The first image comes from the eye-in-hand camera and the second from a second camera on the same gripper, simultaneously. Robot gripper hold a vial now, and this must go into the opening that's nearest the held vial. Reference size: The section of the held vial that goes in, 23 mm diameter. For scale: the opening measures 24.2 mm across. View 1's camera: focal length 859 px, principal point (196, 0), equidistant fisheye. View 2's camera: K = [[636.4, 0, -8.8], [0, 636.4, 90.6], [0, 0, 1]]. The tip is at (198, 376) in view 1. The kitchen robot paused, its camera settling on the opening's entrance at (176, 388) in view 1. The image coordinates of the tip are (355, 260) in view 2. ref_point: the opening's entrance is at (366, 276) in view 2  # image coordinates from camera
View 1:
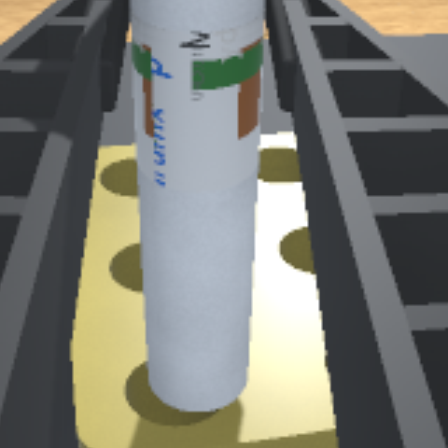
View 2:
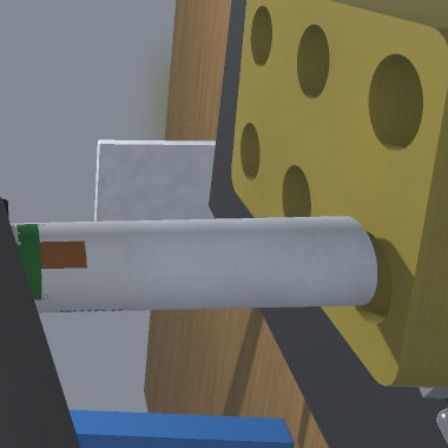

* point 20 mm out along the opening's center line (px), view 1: (175, 327)
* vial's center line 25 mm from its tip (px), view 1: (197, 301)
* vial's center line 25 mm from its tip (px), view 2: (260, 262)
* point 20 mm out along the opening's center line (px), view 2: (290, 274)
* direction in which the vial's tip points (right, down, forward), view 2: [1.00, -0.02, -0.01]
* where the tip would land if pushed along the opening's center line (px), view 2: (370, 260)
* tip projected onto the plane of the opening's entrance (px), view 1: (198, 388)
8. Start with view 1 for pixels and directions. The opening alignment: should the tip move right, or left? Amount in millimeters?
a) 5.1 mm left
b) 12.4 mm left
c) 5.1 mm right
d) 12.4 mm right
a
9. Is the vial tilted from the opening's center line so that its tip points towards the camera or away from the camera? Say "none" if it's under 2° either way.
away
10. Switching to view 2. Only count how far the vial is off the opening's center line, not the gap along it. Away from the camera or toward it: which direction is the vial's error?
Toward the camera.
